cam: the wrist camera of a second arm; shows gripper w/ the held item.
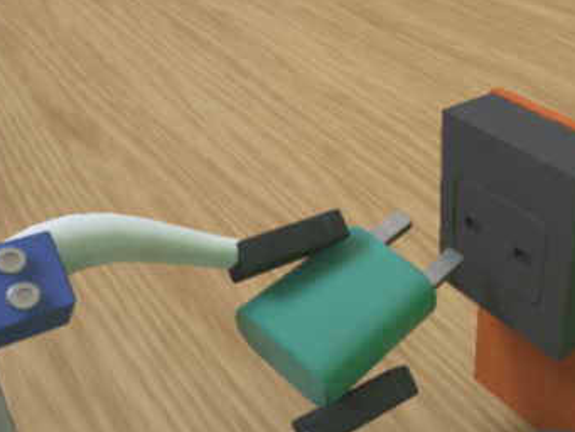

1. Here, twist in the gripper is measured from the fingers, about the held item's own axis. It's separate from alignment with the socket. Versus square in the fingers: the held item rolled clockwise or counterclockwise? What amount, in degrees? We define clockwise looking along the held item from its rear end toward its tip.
counterclockwise, 31.1°

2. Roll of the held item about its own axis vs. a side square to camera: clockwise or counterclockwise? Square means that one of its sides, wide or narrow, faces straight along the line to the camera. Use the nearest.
counterclockwise

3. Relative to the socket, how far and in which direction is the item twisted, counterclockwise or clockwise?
It's twisted 13.5° clockwise.

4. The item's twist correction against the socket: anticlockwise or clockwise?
The twist correction is anticlockwise.

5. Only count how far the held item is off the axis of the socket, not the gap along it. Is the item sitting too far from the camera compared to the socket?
Yes

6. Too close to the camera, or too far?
Too far.

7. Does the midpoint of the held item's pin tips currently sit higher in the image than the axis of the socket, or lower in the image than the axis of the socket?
higher

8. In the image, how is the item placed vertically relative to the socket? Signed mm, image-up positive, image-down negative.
+10.7 mm
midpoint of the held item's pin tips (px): (431, 236)
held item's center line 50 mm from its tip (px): (310, 335)
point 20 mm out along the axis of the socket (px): (448, 266)
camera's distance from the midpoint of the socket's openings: 21.7 cm
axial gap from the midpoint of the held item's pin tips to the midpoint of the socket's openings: 11.1 mm
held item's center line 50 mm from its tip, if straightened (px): (291, 305)
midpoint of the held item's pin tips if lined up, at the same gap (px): (470, 254)
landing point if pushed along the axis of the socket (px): (456, 223)
